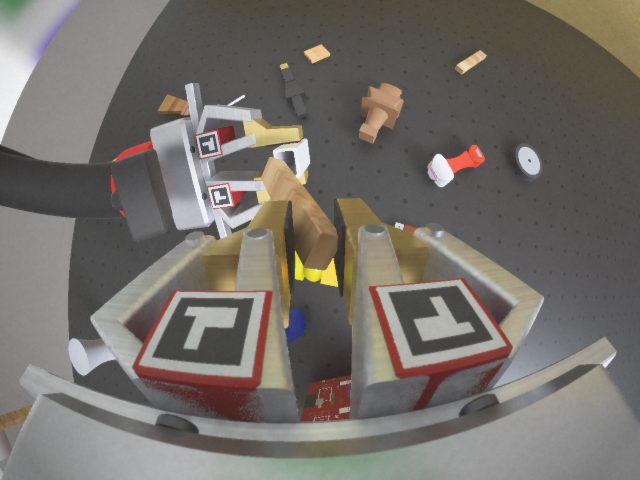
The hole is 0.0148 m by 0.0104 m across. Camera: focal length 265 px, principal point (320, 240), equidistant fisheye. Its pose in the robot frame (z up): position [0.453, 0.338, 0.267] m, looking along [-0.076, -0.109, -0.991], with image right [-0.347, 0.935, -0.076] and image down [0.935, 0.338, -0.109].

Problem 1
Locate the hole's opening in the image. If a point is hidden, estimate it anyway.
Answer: (286, 164)
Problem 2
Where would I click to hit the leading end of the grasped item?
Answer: (272, 170)
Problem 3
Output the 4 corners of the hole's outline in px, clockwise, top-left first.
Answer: (275, 152), (293, 150), (297, 175), (279, 177)
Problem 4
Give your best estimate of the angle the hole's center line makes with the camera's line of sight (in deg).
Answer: 18
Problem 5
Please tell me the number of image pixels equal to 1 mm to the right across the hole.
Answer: 1.7
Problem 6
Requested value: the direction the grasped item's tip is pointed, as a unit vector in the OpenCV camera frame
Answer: [-0.36, -0.57, 0.74]
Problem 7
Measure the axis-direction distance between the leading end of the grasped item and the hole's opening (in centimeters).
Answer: 1.23
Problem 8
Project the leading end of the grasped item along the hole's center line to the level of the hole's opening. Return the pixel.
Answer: (278, 164)
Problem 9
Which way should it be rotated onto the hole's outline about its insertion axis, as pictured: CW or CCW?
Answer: CCW
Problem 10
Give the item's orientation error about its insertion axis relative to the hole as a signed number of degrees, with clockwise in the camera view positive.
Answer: 33°
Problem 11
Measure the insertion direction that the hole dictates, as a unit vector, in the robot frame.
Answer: [-0.55, -0.16, -0.82]
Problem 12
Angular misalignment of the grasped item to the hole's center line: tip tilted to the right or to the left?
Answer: Left
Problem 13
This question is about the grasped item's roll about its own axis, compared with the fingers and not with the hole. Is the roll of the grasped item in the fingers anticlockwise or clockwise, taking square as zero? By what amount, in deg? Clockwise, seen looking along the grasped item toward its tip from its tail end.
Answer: 28° clockwise
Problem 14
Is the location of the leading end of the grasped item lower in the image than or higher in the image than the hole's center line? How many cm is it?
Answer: 0.04 cm lower
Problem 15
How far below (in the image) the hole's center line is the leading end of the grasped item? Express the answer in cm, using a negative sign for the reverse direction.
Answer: 0.04
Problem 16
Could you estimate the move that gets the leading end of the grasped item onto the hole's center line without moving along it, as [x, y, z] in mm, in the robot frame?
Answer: [-1.7, 4.3, 0.3]
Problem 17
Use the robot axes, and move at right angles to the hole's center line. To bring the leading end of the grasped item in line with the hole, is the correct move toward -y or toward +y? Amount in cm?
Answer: 0.43 cm +y
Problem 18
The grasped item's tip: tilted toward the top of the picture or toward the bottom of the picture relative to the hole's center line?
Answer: Up
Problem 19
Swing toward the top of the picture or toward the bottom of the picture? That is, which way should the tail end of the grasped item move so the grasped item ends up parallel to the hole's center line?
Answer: Up
